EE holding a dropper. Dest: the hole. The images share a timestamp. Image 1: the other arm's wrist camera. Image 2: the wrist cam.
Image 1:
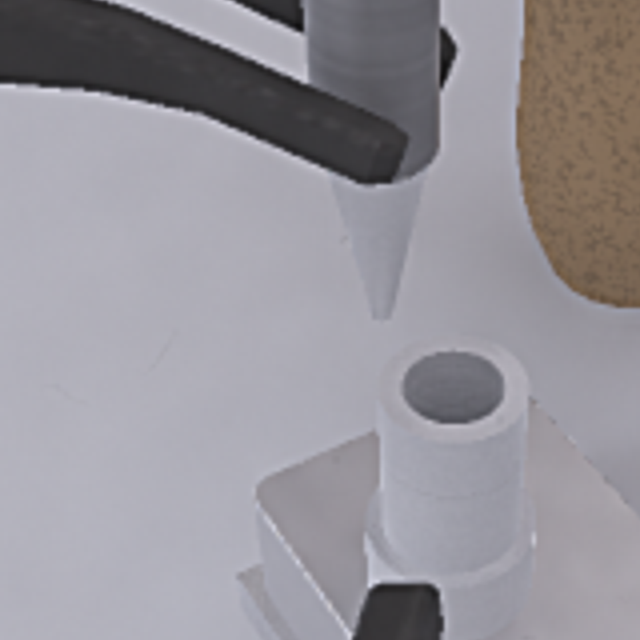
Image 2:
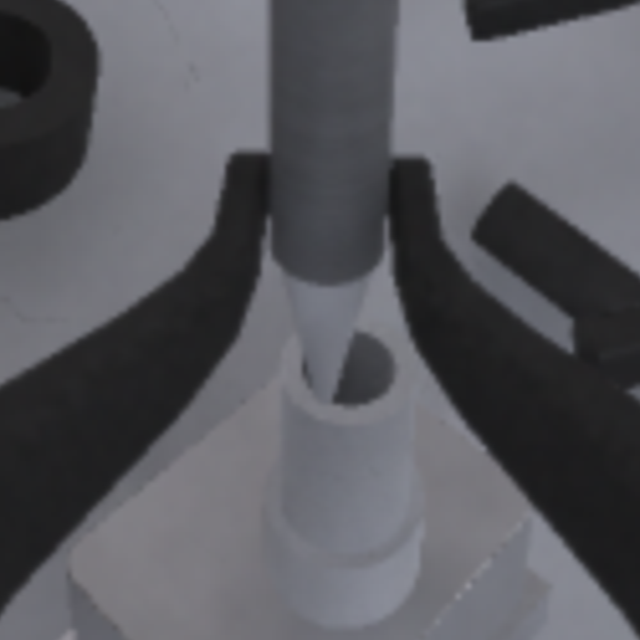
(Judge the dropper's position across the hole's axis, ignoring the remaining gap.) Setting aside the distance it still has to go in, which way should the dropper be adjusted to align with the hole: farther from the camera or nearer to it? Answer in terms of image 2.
Farther
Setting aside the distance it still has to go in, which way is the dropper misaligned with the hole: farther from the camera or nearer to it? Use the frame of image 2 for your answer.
Nearer
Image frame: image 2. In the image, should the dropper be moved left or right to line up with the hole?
Right
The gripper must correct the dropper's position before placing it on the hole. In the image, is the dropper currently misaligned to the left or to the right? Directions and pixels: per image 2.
To the left
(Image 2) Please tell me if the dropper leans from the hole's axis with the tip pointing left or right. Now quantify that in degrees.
0 degrees
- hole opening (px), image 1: [454, 386]
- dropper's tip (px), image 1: [382, 314]
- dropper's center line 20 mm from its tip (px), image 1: [377, 170]
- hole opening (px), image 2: [349, 366]
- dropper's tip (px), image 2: [323, 395]
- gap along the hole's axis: 5.7 mm
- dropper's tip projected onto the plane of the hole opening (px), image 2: [322, 430]
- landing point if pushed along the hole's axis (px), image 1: [383, 351]
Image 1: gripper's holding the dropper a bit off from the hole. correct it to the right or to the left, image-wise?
to the right
